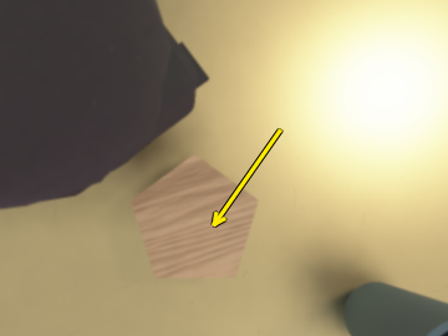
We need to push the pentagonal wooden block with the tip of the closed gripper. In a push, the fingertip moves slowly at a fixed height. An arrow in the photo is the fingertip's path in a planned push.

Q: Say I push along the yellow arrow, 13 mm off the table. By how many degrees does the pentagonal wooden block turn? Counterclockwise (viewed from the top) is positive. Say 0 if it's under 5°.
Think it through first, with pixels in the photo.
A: The push goes from [280, 130] to [214, 224].
In the photo, it goes mostly down.
The center of mass is at [194, 218].
The push's line passes right of the center of mass.
Pushing down, right of the center of mass, turns it clockwise.
Answer: -28
